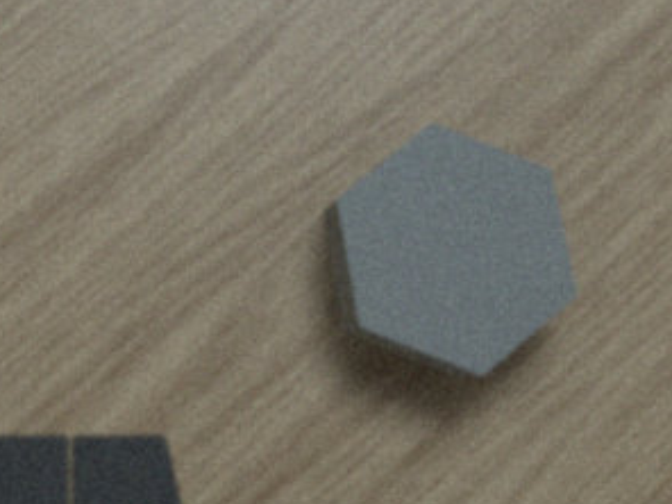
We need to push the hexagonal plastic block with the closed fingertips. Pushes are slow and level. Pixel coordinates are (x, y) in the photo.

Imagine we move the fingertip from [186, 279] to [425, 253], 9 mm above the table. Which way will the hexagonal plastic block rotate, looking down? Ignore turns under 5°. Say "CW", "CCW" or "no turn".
no turn
